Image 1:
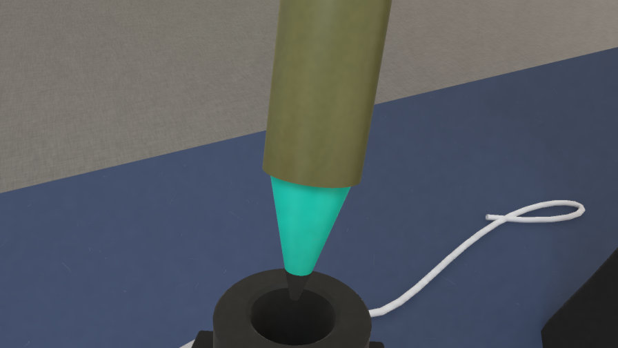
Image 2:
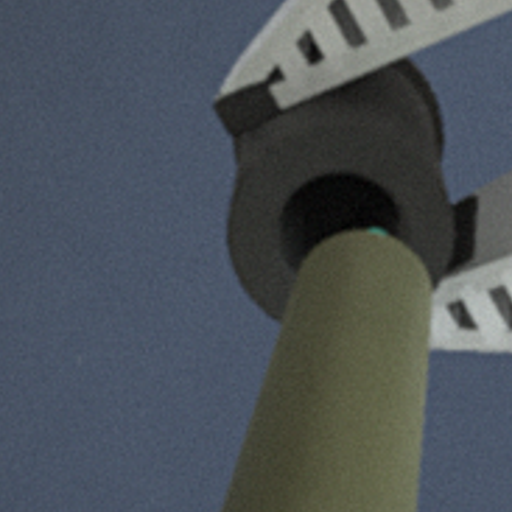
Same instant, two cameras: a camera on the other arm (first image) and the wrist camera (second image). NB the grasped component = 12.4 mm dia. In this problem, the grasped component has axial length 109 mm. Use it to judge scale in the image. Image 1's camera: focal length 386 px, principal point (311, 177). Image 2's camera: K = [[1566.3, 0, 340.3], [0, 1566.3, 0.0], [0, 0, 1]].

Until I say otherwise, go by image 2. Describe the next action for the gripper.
Swing the grasped component's back end 5° to the right, pivoting on its leading end. Move the grasped component 3.7 mm to the left and 1.8 mm further from the camera. Then slide it straight in.
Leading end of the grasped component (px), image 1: (294, 297)
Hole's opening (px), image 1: (293, 310)
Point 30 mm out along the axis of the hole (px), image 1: (308, 112)
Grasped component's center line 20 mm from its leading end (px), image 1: (314, 155)
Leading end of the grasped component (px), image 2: (376, 233)
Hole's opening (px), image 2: (340, 234)
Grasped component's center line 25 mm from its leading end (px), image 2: (357, 328)
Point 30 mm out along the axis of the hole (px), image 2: (342, 353)
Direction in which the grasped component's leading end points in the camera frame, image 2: [0.09, -0.18, 0.98]
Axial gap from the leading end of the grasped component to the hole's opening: 5.3 mm
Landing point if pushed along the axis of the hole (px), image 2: (374, 215)
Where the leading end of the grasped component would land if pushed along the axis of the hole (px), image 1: (292, 329)
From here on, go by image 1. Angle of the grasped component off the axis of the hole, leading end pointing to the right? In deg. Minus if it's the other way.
-3
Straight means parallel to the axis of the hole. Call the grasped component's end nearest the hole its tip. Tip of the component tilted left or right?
Left
